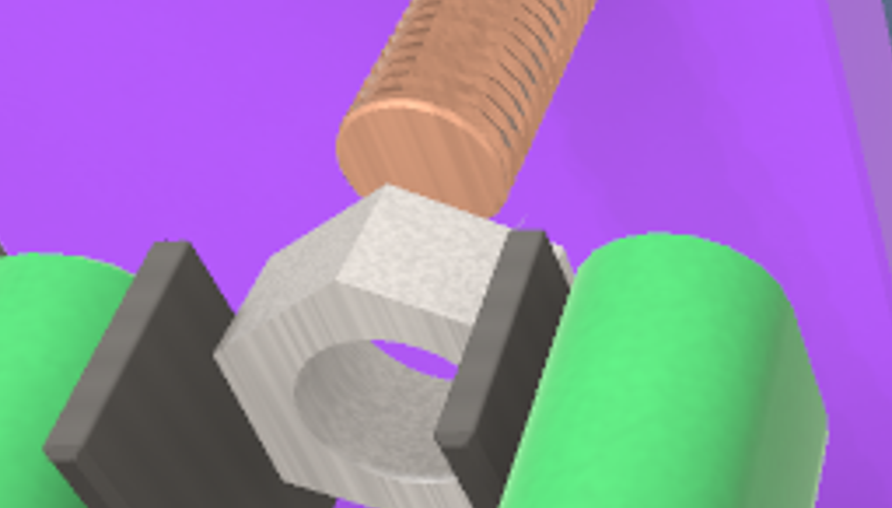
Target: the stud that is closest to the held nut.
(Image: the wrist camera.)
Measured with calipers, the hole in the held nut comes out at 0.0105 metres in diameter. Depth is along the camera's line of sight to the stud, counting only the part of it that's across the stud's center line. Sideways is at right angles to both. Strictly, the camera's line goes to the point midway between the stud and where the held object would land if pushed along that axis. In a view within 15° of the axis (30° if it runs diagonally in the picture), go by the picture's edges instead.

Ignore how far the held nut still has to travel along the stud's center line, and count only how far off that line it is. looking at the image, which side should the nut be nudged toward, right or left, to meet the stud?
left
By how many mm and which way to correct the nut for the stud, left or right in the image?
5 mm left
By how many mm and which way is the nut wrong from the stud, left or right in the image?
5 mm right
